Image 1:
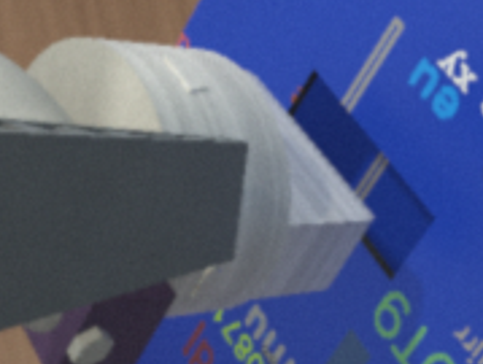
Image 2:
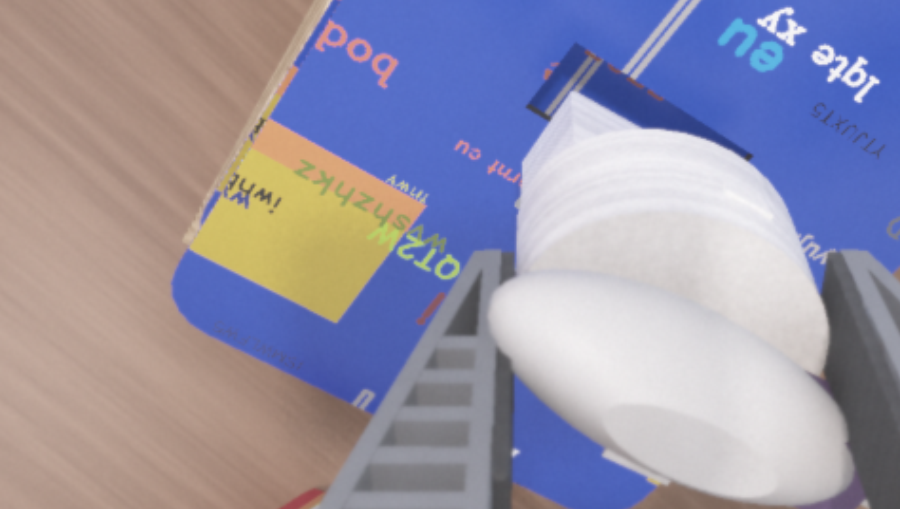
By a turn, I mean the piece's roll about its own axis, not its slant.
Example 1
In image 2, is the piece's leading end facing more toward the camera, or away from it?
away

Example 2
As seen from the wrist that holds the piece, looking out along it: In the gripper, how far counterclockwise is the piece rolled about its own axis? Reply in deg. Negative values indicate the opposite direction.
-31
